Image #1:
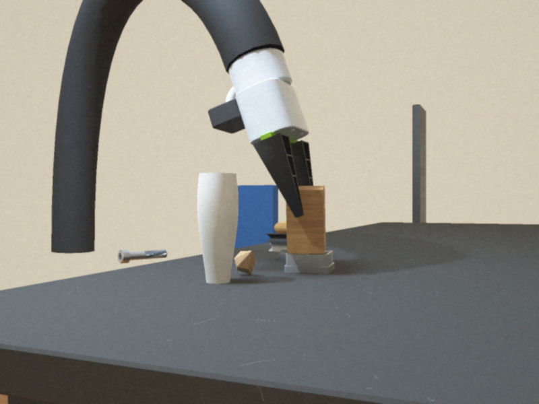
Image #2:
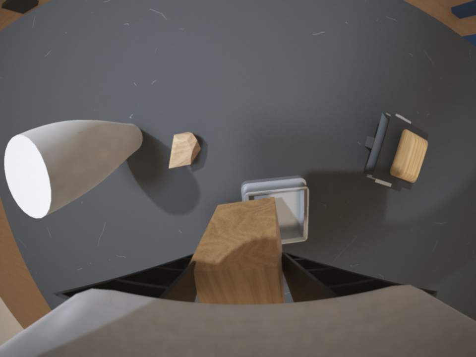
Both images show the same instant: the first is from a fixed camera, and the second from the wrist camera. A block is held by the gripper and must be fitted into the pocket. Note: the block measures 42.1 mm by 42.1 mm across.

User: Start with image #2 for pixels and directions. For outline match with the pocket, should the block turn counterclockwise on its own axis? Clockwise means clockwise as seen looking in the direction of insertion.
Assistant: no
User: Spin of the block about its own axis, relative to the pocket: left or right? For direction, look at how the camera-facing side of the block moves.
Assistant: left
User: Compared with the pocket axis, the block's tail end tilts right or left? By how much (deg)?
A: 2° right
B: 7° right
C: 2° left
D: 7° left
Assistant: D
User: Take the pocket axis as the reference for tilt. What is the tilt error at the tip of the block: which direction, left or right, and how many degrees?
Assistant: Right, 7°
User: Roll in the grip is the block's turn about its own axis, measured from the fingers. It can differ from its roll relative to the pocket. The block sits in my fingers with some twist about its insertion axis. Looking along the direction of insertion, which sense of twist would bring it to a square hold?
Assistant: Clockwise
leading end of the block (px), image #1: [307, 250]
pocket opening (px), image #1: [309, 251]
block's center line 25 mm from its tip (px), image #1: [306, 229]
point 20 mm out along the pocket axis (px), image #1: [309, 235]
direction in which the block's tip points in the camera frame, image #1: [0.03, 0.99, 0.13]
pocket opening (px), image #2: [278, 219]
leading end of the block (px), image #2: [251, 225]
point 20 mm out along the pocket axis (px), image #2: [282, 232]
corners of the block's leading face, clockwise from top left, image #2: [218, 204], [274, 196], [281, 244], [230, 249]
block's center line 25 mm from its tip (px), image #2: [248, 244]
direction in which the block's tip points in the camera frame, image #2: [0.13, -0.32, 0.94]
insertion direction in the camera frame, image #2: [0.01, -0.31, 0.95]
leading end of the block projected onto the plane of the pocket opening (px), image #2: [250, 222]
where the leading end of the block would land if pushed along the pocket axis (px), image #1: [307, 253]
